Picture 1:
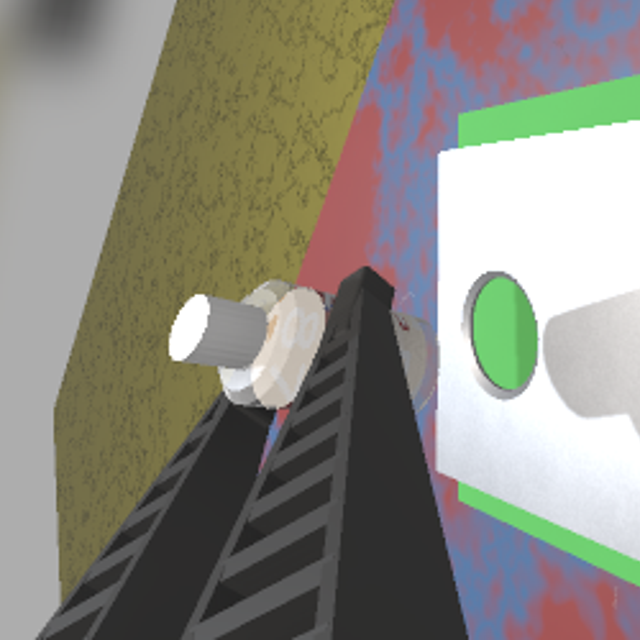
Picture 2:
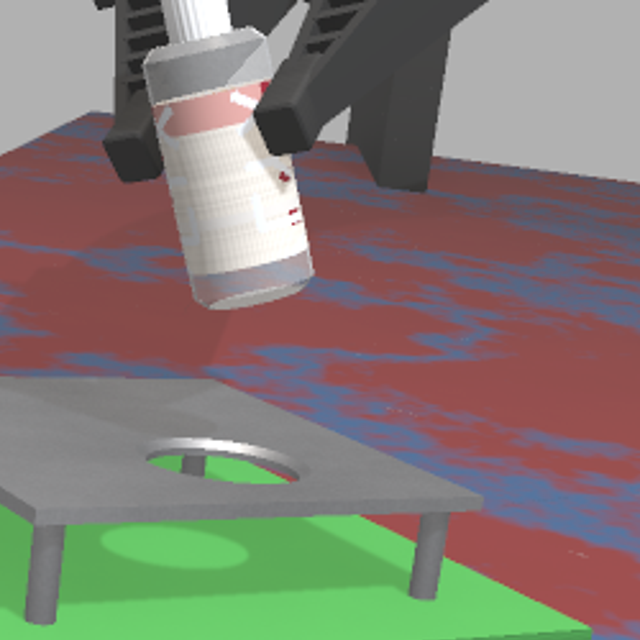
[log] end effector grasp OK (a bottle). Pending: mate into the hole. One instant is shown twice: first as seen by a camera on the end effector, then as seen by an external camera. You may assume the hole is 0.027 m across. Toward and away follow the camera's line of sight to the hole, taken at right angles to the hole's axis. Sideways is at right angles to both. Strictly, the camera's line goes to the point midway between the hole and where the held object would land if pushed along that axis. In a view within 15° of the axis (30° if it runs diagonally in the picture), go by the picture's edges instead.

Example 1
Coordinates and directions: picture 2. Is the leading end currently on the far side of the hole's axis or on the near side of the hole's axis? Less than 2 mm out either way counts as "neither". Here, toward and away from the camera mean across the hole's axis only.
far side

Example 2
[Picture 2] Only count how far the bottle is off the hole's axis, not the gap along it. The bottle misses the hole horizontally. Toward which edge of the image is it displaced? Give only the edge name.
right

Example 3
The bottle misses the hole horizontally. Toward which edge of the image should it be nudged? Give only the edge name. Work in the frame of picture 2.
left

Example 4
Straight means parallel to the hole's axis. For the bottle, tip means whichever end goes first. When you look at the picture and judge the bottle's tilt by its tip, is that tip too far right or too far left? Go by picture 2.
The tip is too far right.

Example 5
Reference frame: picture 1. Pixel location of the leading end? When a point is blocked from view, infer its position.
[411, 367]

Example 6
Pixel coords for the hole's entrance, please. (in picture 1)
[497, 332]

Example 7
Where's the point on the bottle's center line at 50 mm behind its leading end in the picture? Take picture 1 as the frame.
[218, 331]

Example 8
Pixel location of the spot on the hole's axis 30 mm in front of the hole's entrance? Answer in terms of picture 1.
[400, 350]

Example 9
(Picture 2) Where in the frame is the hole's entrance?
[223, 460]

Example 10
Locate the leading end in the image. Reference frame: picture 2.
[256, 297]

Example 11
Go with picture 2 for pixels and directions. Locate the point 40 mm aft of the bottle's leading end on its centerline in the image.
[205, 60]

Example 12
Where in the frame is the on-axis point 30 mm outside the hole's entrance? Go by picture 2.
[245, 288]

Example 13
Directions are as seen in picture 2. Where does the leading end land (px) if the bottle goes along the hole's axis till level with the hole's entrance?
[235, 457]

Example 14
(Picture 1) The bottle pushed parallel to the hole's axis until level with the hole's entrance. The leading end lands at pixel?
[502, 348]
